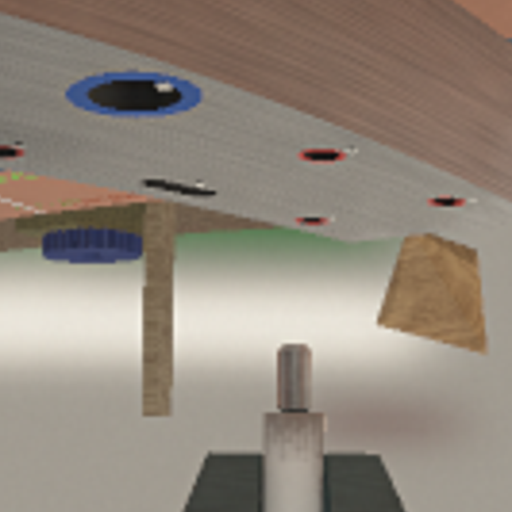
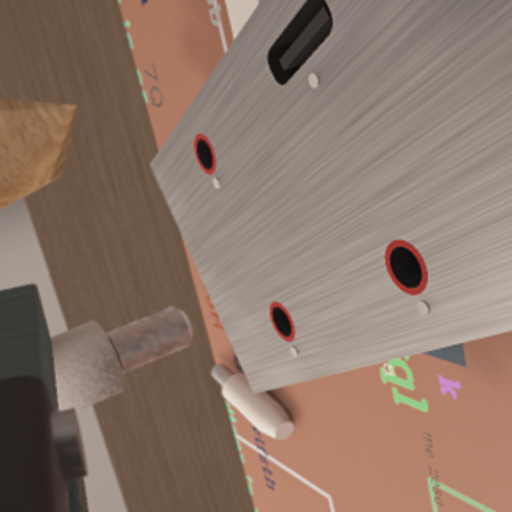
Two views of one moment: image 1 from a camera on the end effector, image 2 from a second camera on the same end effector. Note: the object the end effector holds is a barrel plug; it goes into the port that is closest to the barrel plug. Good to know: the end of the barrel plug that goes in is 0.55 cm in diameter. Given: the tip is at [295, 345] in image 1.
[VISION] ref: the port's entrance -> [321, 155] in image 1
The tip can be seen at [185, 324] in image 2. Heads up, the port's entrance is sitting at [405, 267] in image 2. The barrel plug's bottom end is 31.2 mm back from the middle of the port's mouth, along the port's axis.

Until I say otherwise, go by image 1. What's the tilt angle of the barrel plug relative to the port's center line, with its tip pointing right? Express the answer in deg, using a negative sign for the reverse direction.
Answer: 0
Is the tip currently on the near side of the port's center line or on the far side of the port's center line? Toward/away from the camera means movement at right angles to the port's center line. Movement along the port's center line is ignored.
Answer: Far side
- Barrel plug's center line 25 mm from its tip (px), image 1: [293, 499]
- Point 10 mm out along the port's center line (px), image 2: [340, 294]
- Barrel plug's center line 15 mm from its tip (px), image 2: [77, 368]
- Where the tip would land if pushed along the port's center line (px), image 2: [397, 236]
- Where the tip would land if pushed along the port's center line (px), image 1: [297, 158]
